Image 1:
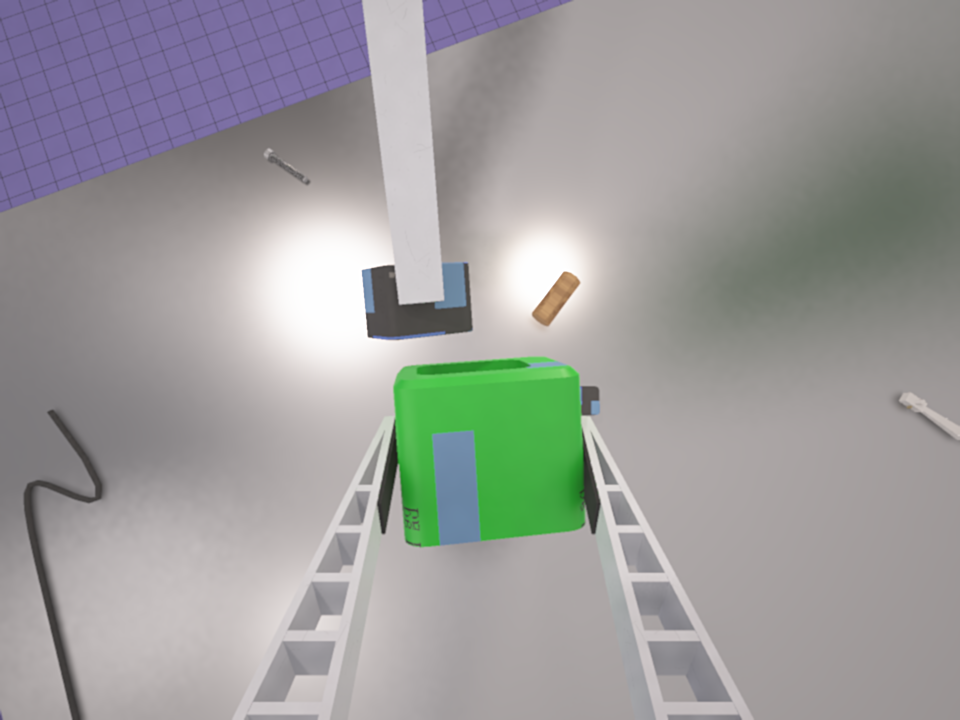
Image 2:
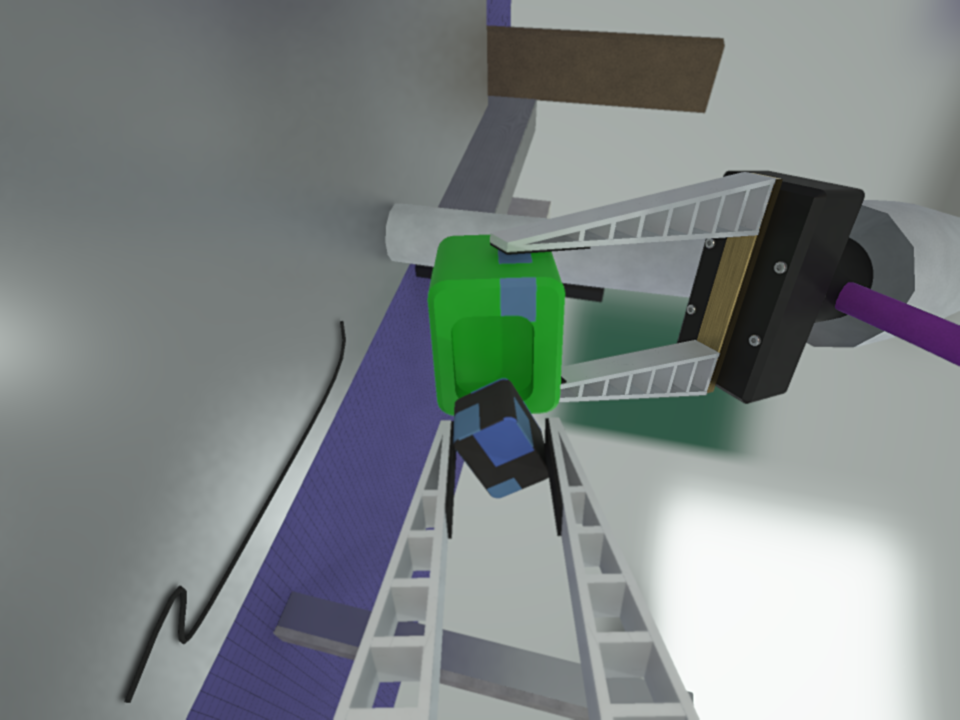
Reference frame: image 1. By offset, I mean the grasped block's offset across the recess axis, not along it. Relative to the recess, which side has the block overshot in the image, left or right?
Left
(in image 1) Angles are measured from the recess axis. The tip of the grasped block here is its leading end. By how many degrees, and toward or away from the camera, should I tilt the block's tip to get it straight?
1.9 degrees, toward the camera.
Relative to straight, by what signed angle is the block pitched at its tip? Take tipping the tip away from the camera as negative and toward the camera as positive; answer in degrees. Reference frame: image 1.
-1.9°
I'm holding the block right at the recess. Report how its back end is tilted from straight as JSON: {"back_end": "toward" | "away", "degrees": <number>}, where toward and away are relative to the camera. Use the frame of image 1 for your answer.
{"back_end": "toward", "degrees": 1.9}
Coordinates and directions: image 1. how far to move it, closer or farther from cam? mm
farther, 1.9 mm
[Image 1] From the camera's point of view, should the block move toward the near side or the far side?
Toward the far side.
